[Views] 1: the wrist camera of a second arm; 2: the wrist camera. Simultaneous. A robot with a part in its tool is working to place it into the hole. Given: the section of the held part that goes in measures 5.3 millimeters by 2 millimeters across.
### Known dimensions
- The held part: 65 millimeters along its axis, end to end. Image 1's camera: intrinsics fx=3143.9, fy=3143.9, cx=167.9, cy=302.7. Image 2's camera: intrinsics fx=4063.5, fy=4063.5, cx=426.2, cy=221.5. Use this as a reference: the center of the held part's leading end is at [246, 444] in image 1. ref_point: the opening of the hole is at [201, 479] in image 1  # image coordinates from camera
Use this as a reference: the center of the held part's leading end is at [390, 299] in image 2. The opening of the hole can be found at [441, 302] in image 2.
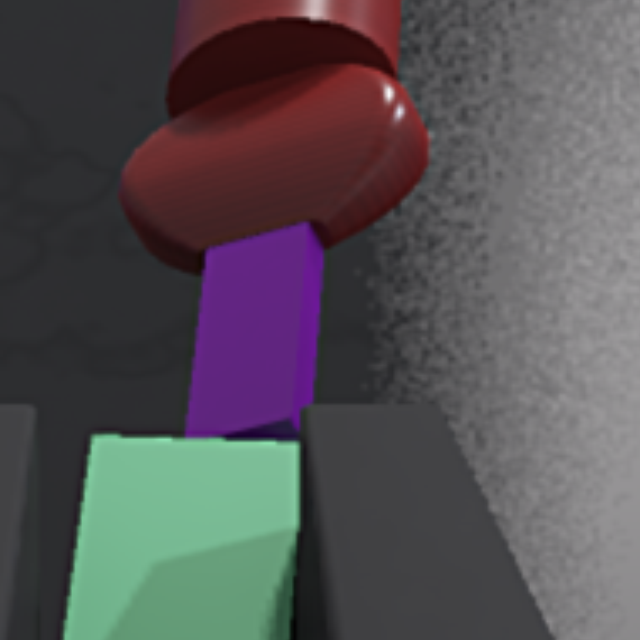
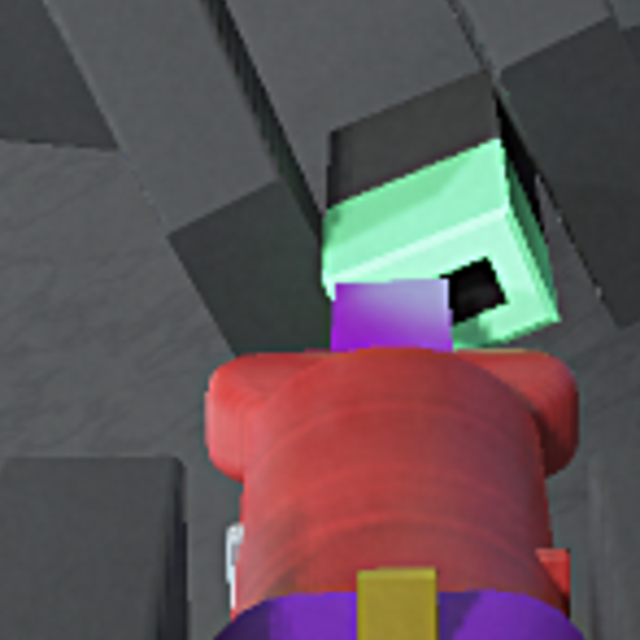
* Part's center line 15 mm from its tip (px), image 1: [268, 218]
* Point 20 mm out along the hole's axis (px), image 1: [234, 183]
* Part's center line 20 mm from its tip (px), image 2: [393, 426]
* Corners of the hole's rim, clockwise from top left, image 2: [373, 302], [488, 255], [509, 303], [394, 349]
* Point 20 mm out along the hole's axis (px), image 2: [449, 430]
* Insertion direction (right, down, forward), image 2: [-0.01, -0.25, 0.97]
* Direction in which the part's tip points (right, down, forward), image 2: [-0.01, -0.25, 0.97]
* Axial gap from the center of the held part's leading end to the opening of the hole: 1.0 mm
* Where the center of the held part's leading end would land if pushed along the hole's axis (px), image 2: [390, 293]
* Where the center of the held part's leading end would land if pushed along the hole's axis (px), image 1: [244, 460]

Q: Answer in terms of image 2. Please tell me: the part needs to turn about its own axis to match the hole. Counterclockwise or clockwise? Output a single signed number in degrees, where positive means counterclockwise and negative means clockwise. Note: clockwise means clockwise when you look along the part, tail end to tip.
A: 22

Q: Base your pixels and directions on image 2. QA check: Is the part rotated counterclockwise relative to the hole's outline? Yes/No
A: No

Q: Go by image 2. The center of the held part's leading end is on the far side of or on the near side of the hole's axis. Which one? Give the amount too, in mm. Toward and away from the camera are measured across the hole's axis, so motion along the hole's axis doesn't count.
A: 0.6 mm to the near side

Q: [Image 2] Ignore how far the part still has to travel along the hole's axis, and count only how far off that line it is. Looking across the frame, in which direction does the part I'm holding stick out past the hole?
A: To the left.

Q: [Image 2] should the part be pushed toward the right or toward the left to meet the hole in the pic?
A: toward the right

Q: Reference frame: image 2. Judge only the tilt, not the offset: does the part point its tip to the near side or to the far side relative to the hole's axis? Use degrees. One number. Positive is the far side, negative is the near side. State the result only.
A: 0
